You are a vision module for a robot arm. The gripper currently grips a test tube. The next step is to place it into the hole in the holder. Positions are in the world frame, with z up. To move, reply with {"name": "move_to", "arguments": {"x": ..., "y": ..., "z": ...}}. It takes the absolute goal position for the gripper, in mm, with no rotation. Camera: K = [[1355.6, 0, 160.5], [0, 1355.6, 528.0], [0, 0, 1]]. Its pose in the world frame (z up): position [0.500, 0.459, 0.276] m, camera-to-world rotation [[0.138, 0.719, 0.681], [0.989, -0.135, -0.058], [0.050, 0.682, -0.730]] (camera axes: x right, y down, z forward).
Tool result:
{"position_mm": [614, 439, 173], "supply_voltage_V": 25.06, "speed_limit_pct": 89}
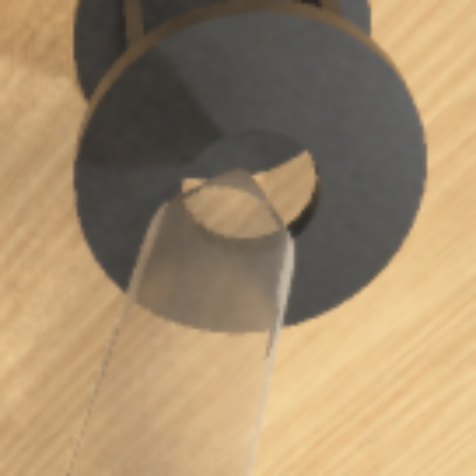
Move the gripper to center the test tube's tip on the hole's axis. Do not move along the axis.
{"name": "move_to", "arguments": {"x": 621, "y": 441, "z": 173}}
